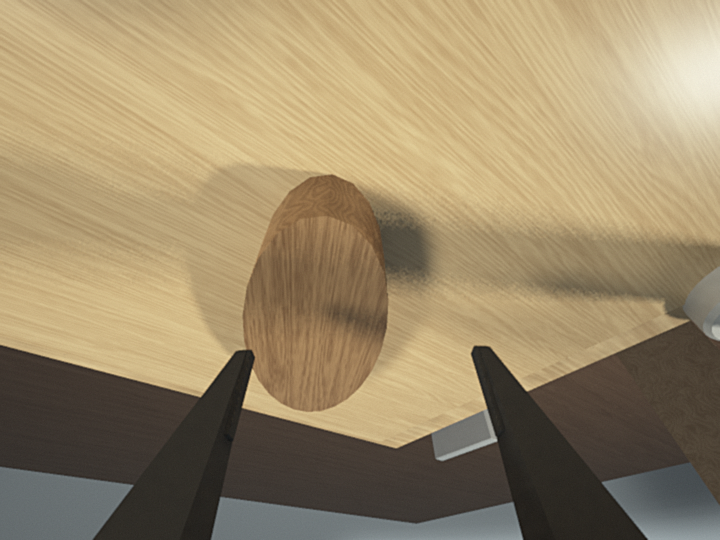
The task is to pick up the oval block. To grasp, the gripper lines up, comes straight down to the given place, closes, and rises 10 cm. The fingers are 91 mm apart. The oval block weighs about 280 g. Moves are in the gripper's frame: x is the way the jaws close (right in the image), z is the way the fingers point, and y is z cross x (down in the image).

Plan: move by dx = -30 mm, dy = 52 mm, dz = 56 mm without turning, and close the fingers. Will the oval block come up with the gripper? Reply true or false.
true

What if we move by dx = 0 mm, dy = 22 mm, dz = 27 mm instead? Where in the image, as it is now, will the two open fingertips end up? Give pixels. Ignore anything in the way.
(276, 332) and (448, 329)

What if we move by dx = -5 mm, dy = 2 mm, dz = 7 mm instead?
(246, 342) and (454, 338)

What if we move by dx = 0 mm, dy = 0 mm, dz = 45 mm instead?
(273, 277) and (448, 274)

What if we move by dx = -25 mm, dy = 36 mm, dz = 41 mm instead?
(243, 326) and (397, 323)

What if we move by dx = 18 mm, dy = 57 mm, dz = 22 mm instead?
(316, 373) and (471, 370)

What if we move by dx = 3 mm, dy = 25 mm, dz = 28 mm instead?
(282, 332) and (452, 329)

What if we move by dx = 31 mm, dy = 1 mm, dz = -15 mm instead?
(324, 386) and (560, 382)
